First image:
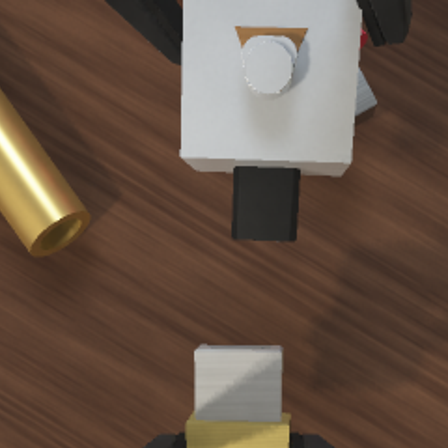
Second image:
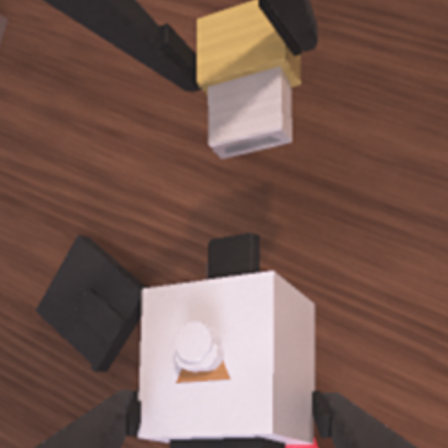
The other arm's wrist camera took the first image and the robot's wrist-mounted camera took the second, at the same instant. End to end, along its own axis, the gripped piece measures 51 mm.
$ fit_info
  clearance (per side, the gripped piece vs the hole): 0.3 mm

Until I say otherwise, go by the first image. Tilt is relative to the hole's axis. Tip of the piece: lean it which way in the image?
Right

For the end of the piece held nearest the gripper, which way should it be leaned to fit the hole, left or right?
left

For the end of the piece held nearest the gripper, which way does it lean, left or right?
right

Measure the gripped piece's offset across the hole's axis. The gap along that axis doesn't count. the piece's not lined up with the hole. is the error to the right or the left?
to the right

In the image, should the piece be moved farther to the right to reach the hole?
No
